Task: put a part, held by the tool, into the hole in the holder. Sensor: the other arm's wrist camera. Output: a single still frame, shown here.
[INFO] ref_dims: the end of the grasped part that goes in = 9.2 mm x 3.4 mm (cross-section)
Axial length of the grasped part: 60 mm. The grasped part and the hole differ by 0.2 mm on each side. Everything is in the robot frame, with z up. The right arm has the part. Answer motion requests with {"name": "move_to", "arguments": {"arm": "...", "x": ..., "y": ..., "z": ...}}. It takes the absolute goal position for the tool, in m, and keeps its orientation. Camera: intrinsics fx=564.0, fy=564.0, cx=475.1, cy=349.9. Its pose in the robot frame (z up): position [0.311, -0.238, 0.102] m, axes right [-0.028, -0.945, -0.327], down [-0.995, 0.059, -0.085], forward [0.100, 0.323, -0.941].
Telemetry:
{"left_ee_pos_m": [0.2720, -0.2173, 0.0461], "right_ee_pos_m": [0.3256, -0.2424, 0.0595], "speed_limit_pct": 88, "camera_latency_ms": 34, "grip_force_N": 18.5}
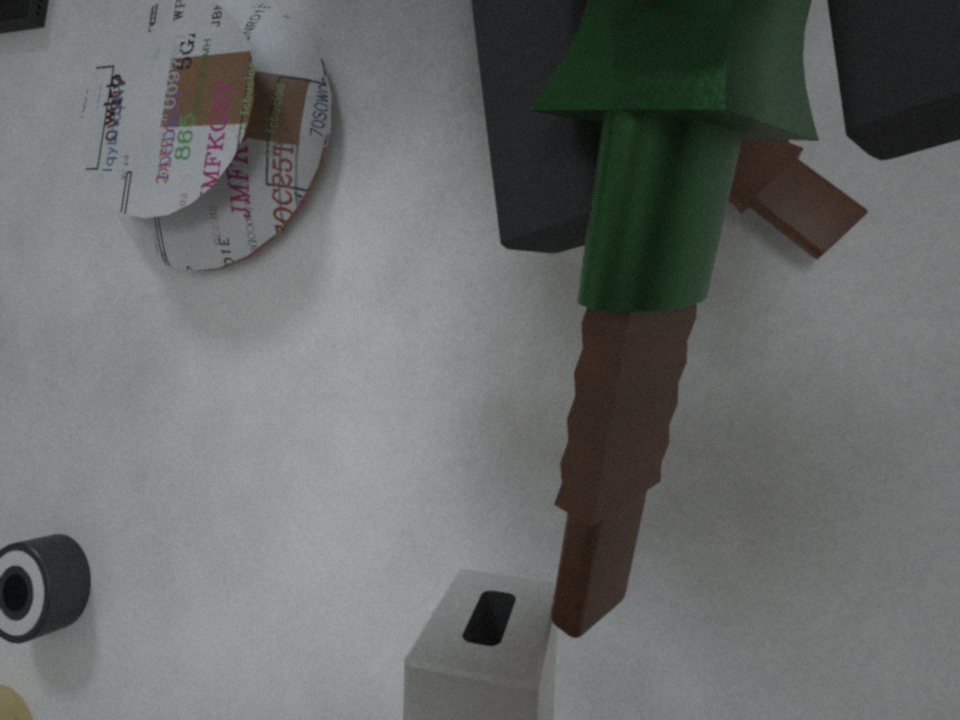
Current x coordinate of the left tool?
0.2720
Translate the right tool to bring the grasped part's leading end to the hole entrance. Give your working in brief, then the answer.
Now at [0.3256, -0.2424, 0.0595]
Move by [-0.0006, 0.0092, 0.0027]
x: 0.3256 - 0.0006 = 0.3250
y: -0.2424 + 0.0092 = -0.2332
z: 0.0595 + 0.0027 = 0.0622
Final answer: {"name": "move_to", "arguments": {"arm": "right", "x": 0.3250, "y": -0.2332, "z": 0.0622}}
